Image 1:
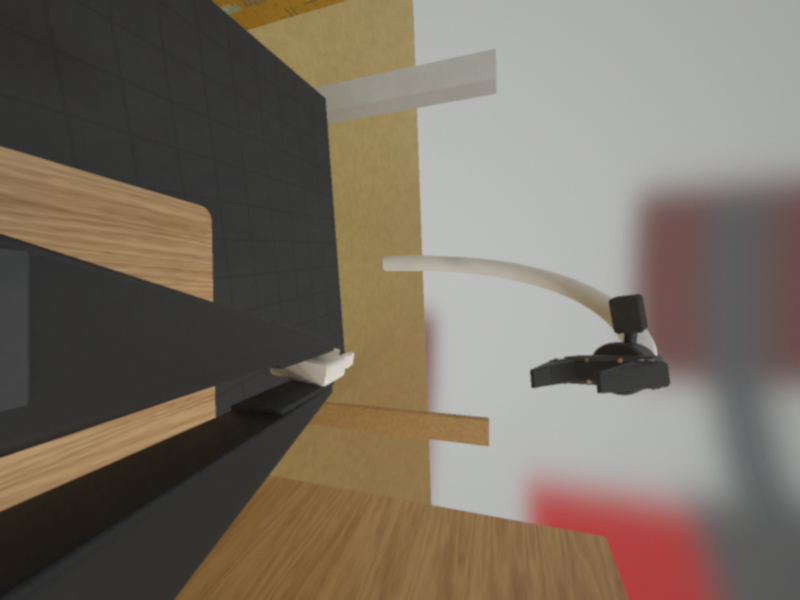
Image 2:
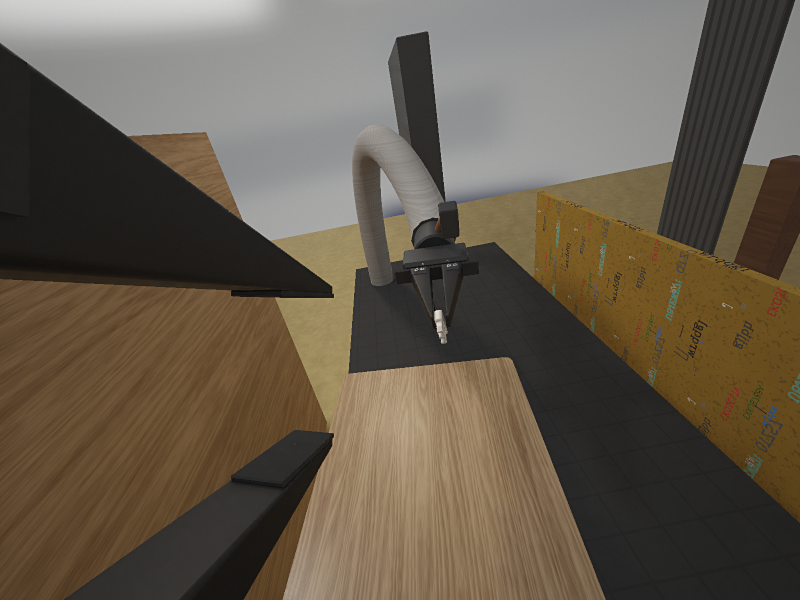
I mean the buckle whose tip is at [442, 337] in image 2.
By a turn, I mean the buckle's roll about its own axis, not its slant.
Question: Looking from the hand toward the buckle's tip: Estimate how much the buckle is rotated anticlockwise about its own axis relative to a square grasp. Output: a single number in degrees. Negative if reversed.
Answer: -10

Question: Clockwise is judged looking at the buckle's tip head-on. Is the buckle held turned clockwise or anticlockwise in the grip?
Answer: anticlockwise
